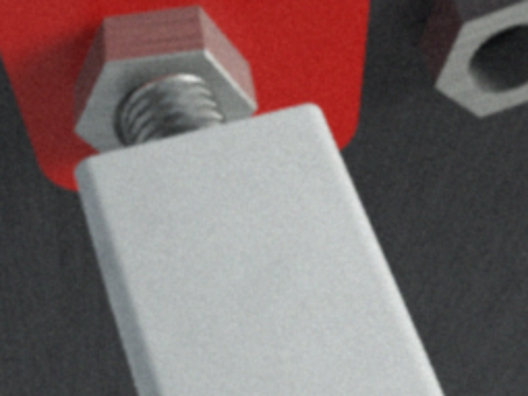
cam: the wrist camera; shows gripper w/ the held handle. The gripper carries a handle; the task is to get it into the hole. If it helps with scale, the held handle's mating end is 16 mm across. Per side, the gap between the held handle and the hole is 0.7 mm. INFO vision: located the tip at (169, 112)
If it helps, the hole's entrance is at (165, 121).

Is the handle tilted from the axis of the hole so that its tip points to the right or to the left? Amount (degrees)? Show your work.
Tip at (169, 112)
50 mm back along its center line: (265, 378)
If it were straight, that would be at (202, 390)
The difference has a component of 64.4 px to the right
At about 7.99 px/mm, that's 64.4 / 7.99 = 8.1 mm
Its rear end leans asin(8.1 / 50) = 9° that way, so its tip points to the left
=> 9 degrees left

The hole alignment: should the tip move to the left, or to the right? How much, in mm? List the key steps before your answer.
Tip at (169, 112), hole at (165, 121)
Gap along the axis ≈ 2.2 mm
Pushed straight in, it lands at (168, 102)
Its miss has a component of 4.3 px to the right
Scale that way ≈ 6.22 px/mm
Offset = 4.3 / 6.22 = 0.7 mm
=> 0.7 mm left

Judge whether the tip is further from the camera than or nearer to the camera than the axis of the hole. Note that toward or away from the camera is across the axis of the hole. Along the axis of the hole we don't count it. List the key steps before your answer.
Tip at (169, 112), hole at (165, 121)
Gap along the axis ≈ 2.2 mm
Pushed straight in, it lands at (168, 102)
Its miss has a component of 18.4 px nearer to the camera
Scale that way ≈ 4.69 px/mm
Offset = 18.4 / 4.69 = 3.9 mm
=> Nearer

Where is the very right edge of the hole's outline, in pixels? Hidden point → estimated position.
(218, 115)

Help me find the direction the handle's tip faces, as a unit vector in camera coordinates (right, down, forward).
[-0.27, -0.79, 0.55]

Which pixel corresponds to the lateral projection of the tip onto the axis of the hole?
(167, 130)
